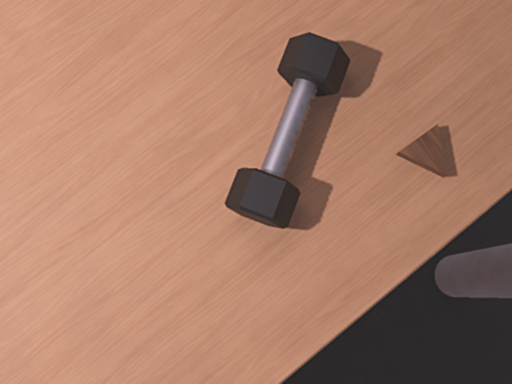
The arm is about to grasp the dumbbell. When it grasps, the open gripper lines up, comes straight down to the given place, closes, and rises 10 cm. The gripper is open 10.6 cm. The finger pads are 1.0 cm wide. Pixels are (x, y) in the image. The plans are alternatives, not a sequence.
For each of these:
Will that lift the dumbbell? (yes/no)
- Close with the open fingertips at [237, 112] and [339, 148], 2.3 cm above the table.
yes
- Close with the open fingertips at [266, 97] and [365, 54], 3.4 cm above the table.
no
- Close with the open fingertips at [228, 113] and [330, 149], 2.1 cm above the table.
yes
